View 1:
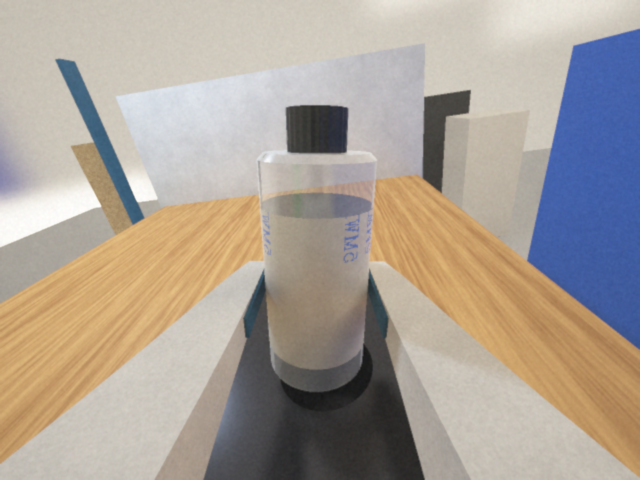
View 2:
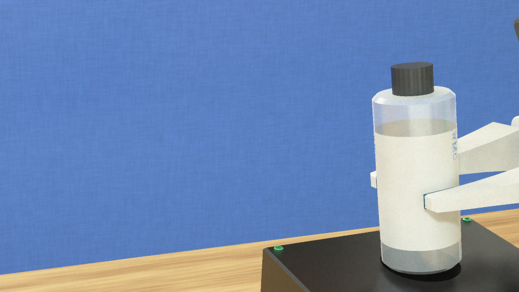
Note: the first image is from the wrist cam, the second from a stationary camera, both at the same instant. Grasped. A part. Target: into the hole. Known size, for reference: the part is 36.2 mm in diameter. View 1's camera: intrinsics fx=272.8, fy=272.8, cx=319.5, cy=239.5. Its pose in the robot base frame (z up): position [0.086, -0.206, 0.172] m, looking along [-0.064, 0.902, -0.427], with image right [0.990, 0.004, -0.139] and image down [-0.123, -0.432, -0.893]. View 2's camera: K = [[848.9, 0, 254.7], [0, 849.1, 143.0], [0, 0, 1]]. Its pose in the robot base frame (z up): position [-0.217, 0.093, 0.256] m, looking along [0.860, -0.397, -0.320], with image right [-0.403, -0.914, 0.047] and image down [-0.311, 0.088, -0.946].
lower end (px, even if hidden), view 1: [316, 356]
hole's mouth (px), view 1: [325, 364]
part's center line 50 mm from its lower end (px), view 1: [316, 240]
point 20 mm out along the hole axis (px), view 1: [318, 327]
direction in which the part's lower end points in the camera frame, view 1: [-0.01, 0.94, 0.35]
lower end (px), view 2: [421, 260]
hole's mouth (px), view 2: [420, 262]
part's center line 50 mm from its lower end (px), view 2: [416, 155]
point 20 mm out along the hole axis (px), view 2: [425, 223]
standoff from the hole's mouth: 3 mm
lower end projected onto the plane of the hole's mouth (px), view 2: [420, 266]
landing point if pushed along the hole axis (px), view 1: [317, 361]
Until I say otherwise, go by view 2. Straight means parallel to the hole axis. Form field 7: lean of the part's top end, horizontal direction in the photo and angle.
Left, 9°
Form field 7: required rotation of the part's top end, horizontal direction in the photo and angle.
Right, 9°
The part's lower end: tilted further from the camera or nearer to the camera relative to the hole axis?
nearer
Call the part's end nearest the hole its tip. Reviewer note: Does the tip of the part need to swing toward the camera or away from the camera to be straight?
The tip needs to swing 4° away from the camera.
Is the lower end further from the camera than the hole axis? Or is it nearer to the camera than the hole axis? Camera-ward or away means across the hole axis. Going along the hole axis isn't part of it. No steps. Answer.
nearer
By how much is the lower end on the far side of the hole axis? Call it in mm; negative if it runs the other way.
-4
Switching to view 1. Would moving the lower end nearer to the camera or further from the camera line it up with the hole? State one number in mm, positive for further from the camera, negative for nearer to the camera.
-3
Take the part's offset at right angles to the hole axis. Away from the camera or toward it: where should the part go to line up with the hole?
Toward it
